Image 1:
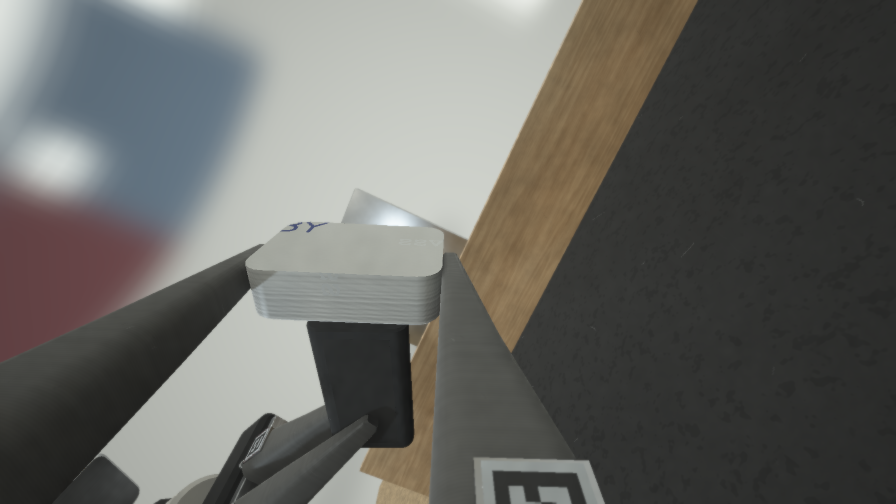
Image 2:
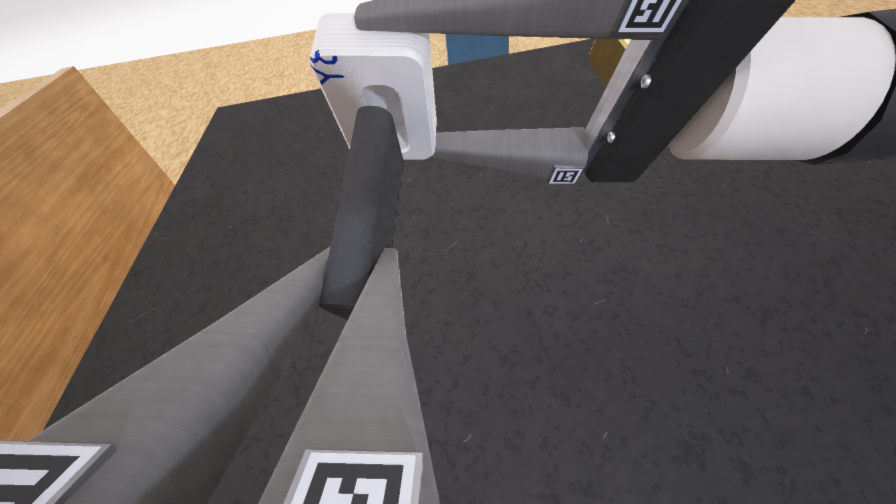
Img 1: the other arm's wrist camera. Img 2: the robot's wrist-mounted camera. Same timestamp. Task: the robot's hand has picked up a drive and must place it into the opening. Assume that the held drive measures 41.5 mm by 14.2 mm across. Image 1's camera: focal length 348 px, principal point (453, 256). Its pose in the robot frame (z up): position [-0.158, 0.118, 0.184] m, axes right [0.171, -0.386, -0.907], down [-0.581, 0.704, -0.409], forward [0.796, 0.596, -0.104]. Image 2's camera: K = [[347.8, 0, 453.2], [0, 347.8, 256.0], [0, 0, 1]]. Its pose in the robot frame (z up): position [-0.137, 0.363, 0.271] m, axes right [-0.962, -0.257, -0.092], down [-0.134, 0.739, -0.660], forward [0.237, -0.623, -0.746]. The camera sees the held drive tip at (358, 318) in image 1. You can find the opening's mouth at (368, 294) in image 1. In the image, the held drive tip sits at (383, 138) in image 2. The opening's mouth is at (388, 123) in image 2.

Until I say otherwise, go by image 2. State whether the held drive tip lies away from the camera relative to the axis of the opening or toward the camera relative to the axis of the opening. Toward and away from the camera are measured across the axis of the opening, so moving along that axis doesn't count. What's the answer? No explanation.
Toward
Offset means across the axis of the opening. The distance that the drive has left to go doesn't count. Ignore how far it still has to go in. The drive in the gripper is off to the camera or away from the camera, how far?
To the camera, 4.8 mm.
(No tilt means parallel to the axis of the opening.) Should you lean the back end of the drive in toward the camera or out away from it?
toward
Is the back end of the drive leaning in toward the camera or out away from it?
away
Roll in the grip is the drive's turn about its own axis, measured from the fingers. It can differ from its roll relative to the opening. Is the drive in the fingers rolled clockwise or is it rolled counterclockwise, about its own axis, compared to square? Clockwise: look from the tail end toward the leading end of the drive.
Counterclockwise
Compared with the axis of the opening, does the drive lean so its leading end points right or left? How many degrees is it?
Right, 2°
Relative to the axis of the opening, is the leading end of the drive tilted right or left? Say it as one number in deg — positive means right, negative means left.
2
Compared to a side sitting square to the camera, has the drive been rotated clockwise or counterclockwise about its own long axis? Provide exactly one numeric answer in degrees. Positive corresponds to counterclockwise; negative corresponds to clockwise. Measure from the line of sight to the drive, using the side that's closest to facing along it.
17
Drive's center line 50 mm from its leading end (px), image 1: (369, 400)
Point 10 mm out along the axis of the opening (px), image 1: (369, 314)
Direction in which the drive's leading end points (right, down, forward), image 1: [0.02, -0.88, -0.48]
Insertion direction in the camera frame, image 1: [0.05, -0.90, -0.44]
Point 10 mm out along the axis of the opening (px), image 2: (386, 141)
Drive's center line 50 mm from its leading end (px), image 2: (365, 245)
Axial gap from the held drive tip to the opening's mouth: 12.4 mm
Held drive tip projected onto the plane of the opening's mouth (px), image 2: (385, 115)
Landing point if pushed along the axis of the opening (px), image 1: (355, 293)
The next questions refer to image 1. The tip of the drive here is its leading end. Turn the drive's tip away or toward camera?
away
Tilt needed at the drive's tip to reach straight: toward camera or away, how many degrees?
Away, 2°
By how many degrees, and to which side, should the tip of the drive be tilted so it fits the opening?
2° to the right
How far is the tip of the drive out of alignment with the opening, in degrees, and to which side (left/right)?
2 degrees, left
